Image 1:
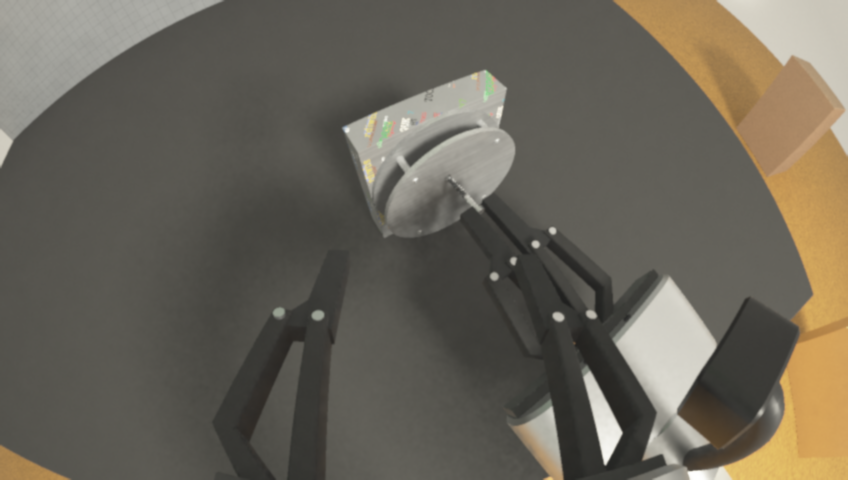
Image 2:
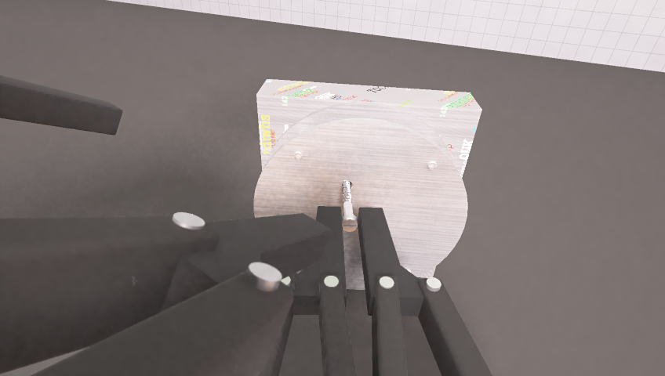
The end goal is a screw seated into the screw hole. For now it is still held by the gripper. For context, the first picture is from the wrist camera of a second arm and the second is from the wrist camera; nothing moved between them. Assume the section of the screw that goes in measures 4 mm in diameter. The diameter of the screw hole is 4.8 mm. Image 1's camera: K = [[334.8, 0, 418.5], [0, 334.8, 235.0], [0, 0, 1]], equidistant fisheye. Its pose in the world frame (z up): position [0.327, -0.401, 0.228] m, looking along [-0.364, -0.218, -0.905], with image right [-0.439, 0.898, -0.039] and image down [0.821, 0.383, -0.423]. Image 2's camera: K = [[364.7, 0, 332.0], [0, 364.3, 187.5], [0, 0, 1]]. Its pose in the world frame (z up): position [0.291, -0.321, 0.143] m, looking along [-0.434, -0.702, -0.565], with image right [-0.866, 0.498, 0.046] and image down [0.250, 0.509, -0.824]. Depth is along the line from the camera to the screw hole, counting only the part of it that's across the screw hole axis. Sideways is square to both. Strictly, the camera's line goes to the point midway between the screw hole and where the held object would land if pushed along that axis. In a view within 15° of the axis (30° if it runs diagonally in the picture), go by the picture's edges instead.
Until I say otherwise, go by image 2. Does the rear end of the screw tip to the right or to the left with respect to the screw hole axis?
right

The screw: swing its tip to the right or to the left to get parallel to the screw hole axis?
right

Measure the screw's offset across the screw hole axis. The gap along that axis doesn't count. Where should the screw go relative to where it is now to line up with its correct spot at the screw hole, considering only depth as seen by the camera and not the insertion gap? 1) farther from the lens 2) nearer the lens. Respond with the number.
1

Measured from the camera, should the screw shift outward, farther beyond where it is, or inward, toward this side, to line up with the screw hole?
Outward

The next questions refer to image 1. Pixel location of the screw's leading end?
(449, 178)

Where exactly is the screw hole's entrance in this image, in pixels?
(447, 177)

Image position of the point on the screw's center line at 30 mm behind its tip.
(478, 210)

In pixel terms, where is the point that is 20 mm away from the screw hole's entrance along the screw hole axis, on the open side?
(464, 198)

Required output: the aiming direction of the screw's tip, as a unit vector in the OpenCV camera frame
[-0.57, -0.73, 0.36]

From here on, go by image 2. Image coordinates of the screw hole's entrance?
(347, 185)

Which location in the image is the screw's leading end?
(345, 183)

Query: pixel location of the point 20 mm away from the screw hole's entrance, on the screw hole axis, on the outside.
(346, 209)

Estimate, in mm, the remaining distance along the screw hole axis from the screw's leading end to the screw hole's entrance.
3.8 mm

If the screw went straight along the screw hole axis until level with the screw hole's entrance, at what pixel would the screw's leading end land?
(346, 179)

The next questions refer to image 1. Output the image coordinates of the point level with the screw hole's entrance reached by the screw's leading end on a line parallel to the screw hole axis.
(446, 174)
